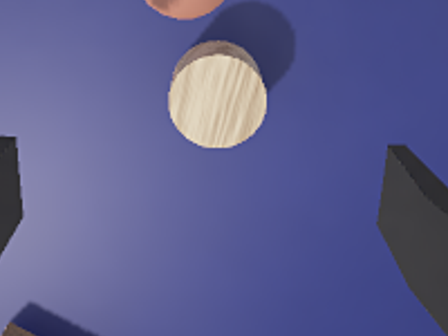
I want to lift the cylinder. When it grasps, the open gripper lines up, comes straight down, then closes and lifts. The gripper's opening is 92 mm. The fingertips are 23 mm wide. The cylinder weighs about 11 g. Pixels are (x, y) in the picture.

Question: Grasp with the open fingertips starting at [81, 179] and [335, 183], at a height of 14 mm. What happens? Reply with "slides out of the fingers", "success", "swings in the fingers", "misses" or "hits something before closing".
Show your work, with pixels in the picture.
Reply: Way in: clear.
Between the pads: nothing. They close 6 mm to the side of it.
Answer: misses
